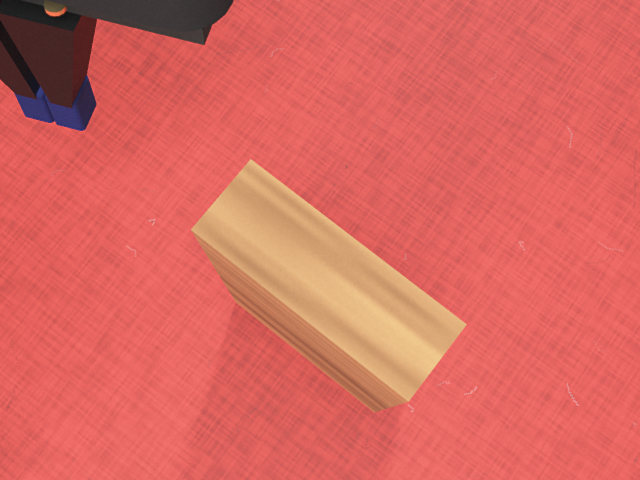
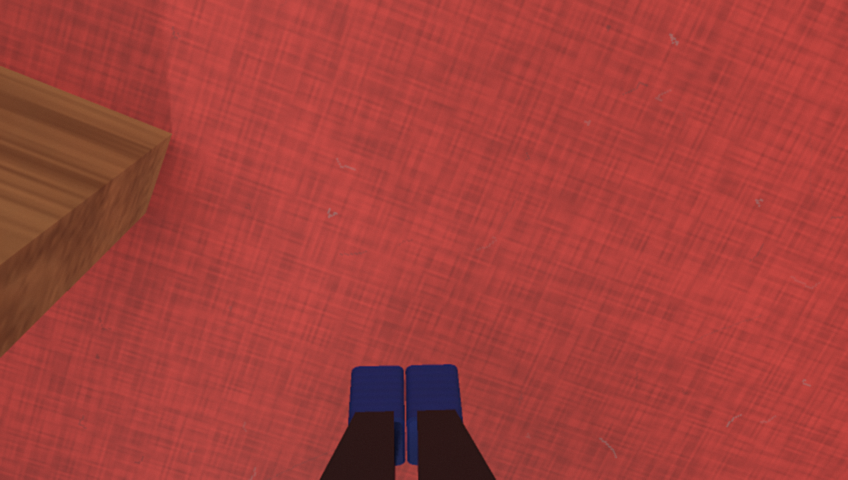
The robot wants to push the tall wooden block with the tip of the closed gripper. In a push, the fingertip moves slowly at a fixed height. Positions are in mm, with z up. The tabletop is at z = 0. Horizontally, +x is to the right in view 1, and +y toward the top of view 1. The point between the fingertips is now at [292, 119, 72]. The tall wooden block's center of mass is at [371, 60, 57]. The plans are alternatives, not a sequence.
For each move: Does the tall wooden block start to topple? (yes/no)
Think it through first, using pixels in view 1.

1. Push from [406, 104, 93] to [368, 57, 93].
Center of mass: [324, 310]
Path: [454, 131] to [316, 304]
The push is 93 mm up, and the edge of the base is 11 mm past the center of mass.
Tipping takes table friction over about 0.1, and most tables have more.
Answer: yes

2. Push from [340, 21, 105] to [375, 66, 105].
Center of mass: [324, 310]
Path: [196, 446] to [343, 263]
The push is 105 mm up, and the edge of the base is 11 mm past the center of mass.
Tipping takes table friction over about 0.1, and most tables have more.
Answer: yes
